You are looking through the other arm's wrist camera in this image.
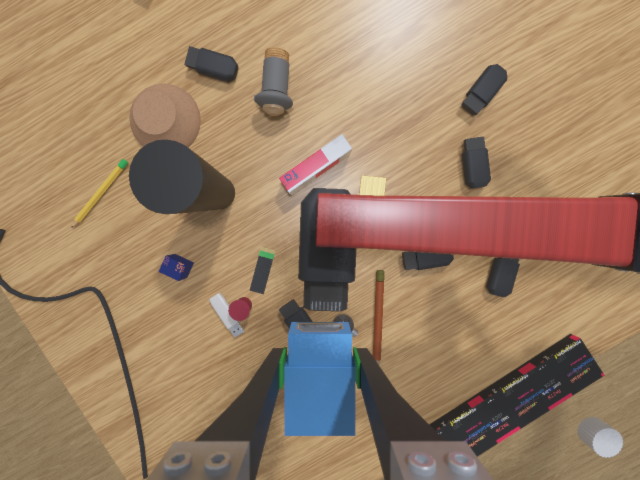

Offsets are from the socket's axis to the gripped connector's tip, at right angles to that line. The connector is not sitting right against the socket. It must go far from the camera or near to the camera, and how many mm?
Far from the camera, by 3 mm.

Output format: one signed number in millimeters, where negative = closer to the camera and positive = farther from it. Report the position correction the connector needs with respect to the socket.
3

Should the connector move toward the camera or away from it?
away

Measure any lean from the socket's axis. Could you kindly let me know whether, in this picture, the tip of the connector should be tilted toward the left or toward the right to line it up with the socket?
The tip should be tilted toward the right.

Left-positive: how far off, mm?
-2 mm

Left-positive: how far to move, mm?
2 mm

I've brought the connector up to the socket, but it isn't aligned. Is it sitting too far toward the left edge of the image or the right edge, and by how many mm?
The right edge, 2 mm
